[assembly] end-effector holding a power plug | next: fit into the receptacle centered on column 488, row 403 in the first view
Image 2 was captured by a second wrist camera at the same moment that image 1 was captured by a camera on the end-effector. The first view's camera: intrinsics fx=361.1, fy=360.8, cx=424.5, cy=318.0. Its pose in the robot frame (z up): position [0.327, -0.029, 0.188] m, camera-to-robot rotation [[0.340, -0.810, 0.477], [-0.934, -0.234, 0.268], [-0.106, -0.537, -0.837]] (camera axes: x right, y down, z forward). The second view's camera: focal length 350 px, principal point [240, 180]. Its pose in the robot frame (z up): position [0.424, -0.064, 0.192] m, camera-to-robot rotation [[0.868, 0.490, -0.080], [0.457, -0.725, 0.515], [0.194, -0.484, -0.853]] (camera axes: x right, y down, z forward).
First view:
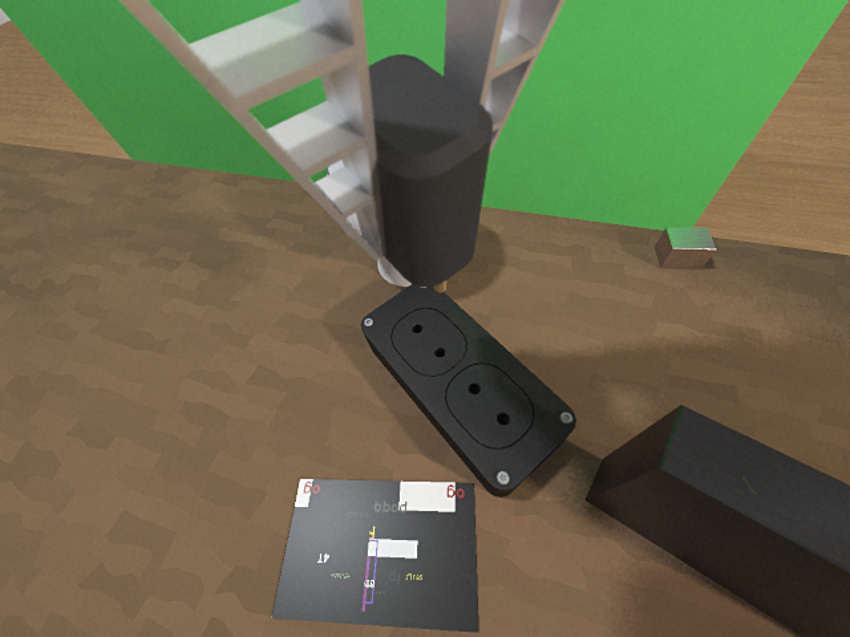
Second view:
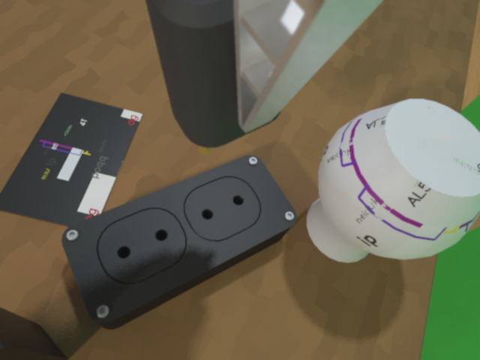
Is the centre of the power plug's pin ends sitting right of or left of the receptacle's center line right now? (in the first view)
left
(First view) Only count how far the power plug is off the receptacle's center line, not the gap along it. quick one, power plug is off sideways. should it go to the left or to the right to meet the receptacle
to the right
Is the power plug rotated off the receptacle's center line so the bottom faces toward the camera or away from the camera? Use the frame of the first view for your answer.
away
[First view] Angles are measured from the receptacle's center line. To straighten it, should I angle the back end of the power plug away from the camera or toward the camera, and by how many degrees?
Away from the camera, 10 degrees
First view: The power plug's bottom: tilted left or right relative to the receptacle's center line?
left
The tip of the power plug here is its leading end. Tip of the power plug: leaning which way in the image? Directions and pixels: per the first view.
Left
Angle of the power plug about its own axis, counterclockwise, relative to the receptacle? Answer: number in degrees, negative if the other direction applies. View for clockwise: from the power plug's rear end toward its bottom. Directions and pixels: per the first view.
0
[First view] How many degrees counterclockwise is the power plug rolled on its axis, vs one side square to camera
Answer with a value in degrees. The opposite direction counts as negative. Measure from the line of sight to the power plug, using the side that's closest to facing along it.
35
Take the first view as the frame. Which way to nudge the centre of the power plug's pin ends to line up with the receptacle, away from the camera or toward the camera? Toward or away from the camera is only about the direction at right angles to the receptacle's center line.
toward
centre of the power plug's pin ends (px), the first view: [423, 269]
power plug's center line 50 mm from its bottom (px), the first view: [413, 158]
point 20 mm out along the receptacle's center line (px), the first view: [490, 386]
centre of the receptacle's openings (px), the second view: [143, 243]
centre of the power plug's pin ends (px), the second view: [228, 139]
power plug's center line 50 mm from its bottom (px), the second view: [225, 21]
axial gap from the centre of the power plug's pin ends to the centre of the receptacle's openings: 65.0 mm
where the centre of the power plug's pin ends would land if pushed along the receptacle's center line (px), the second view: [207, 211]
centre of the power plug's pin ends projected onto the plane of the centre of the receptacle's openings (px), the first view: [437, 352]
